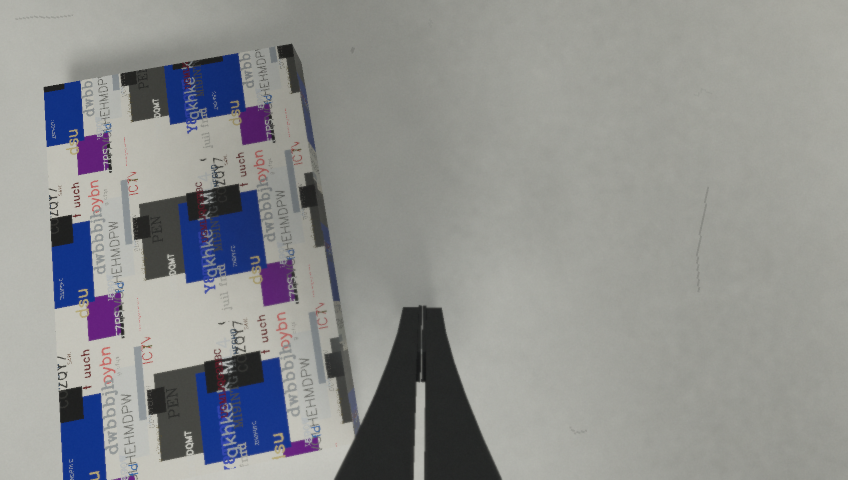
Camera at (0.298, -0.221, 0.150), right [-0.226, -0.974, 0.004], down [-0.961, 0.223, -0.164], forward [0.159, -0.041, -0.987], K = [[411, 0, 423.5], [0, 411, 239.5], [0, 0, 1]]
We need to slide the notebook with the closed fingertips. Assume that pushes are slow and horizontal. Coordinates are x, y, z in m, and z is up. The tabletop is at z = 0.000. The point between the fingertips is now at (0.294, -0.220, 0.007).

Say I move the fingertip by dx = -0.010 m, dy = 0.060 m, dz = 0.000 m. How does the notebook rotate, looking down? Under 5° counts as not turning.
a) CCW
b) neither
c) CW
c

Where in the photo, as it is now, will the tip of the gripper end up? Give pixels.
(251, 390)

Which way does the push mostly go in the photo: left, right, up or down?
left

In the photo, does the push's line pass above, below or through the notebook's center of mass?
Below it
